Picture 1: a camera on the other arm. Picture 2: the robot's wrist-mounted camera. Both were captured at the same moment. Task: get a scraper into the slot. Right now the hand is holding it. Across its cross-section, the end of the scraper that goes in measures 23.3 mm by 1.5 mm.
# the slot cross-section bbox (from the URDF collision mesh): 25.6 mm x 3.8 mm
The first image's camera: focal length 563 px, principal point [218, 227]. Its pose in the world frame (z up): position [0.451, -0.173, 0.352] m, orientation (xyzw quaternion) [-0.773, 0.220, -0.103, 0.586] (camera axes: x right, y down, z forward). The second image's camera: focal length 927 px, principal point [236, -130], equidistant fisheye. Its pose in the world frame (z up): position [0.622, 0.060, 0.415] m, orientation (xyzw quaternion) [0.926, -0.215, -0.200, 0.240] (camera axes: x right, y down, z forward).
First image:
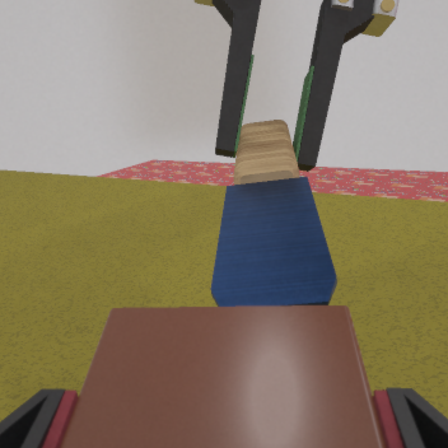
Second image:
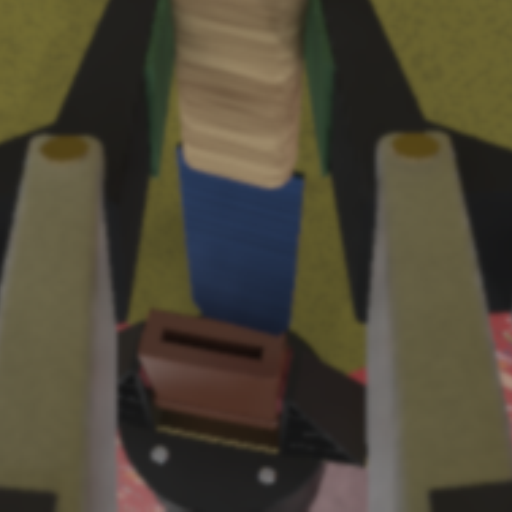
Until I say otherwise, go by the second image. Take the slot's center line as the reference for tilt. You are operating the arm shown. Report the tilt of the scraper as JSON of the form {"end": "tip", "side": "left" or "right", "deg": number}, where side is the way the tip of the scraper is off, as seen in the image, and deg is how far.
{"end": "tip", "side": "left", "deg": 2}
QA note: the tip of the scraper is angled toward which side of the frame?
Left
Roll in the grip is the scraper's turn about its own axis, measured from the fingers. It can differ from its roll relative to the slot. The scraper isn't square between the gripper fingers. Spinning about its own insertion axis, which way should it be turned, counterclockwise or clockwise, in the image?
counterclockwise
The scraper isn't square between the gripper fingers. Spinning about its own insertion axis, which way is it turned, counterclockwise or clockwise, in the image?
clockwise
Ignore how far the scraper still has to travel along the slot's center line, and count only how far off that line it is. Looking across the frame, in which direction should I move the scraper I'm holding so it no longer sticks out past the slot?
To the left.
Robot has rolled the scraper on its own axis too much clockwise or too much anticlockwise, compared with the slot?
clockwise
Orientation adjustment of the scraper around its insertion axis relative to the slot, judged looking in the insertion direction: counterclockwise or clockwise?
counterclockwise
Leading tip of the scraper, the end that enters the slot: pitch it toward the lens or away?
Away
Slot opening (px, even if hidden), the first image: [229, 341]
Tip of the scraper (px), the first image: [274, 308]
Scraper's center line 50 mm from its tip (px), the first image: [268, 208]
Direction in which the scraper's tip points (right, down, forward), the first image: [-0.06, 0.37, -0.93]
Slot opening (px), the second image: [211, 344]
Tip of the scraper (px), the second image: [241, 325]
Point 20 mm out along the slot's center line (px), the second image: [206, 319]
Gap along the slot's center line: 11.9 mm
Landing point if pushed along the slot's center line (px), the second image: [242, 340]
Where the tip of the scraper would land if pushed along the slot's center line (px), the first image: [277, 354]
